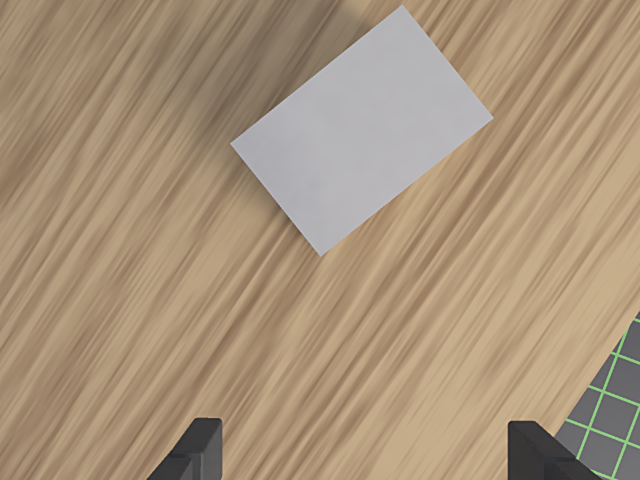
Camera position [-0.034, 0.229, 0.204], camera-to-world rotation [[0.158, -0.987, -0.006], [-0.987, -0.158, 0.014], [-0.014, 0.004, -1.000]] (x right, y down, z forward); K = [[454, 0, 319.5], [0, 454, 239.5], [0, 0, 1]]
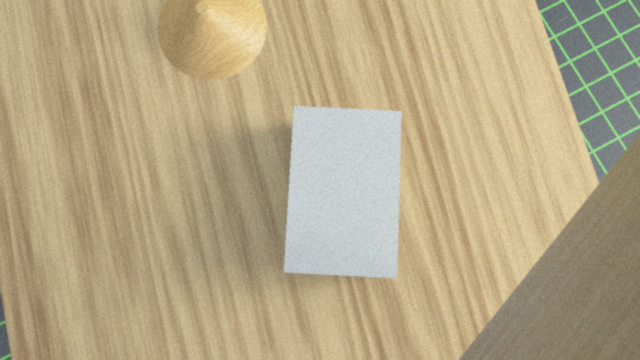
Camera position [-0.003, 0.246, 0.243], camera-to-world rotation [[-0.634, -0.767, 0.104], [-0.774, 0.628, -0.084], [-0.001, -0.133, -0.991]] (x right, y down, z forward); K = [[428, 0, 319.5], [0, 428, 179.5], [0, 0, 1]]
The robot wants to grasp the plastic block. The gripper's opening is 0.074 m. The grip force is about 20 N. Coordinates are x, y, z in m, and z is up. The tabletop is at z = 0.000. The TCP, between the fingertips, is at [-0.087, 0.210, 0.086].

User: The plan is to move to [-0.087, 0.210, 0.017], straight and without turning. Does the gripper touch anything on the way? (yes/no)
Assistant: no

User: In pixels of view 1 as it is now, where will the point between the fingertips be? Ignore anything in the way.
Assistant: [350, 372]

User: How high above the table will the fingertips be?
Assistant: 0.017 m

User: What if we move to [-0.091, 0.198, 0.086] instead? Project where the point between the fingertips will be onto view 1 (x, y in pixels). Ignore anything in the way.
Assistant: [408, 471]

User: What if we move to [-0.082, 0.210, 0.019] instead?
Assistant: [353, 361]

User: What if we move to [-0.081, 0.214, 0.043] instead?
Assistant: [345, 374]

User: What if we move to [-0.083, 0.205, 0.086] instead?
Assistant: [384, 439]
